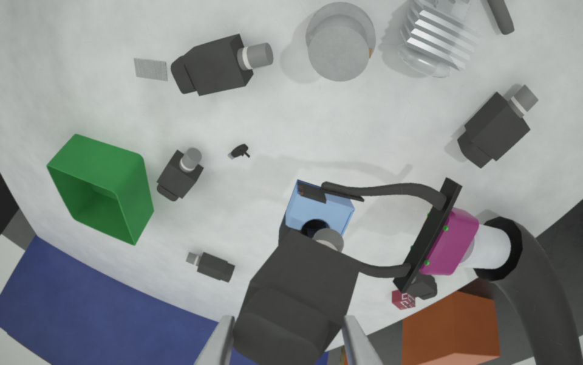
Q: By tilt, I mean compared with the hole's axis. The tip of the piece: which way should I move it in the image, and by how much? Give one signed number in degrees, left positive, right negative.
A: 20.0°
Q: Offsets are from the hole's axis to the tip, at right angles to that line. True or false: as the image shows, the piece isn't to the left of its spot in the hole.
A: True
